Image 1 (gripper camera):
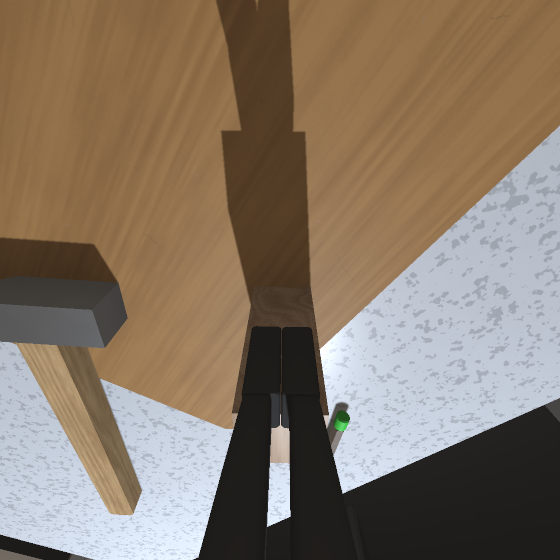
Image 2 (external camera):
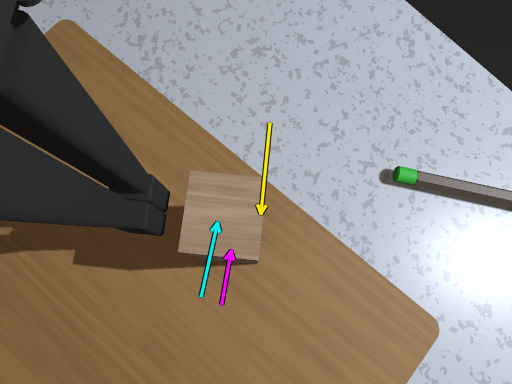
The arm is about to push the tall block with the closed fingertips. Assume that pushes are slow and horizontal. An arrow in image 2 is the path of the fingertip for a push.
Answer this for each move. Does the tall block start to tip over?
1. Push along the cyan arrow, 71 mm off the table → Yes
